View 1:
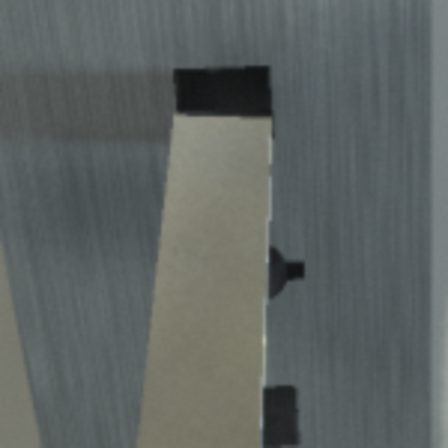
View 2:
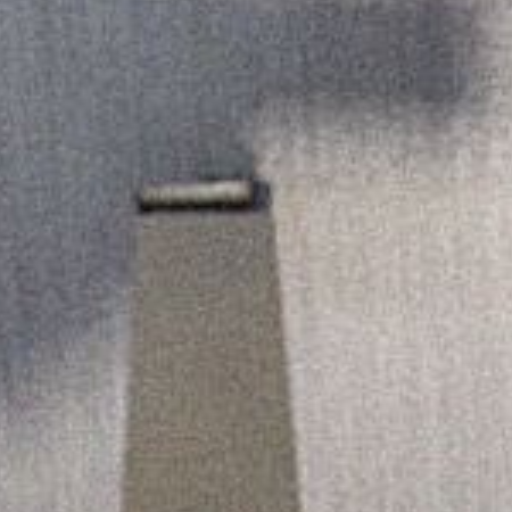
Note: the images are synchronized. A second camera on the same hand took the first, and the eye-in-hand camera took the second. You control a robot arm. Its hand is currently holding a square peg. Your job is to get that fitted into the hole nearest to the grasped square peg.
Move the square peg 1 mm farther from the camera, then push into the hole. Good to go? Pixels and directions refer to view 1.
Not yet. That move goes the wrong way. Roll the square peg 4° counterclockwise, as seen from its tail end. Shift the square peg 1 mm closer to the camera. Then slide it straight in.

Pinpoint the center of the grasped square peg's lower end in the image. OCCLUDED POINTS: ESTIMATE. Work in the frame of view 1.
[223, 150]

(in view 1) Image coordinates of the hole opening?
[224, 104]

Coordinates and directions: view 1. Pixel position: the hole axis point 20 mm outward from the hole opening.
[219, 219]

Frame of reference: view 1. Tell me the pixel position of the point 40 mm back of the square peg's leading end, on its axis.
[203, 422]

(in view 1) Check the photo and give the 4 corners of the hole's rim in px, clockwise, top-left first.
[172, 69], [269, 65], [274, 138], [180, 141]

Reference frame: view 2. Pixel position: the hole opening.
[208, 249]

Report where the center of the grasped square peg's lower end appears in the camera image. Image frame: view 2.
[205, 276]

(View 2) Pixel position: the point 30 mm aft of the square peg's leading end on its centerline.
[208, 447]

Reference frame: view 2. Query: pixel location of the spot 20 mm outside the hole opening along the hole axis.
[204, 350]

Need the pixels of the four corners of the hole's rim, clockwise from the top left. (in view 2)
[135, 188], [271, 179], [280, 308], [144, 317]

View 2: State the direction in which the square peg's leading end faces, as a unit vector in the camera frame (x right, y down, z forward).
[-0.04, -0.16, 0.99]

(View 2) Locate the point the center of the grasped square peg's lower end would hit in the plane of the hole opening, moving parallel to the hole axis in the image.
[207, 240]

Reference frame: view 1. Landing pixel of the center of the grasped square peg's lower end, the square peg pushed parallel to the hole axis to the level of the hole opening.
[224, 109]

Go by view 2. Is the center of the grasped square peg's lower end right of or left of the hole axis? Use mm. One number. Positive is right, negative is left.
0

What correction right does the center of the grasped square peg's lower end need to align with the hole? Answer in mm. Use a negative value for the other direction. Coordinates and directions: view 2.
0
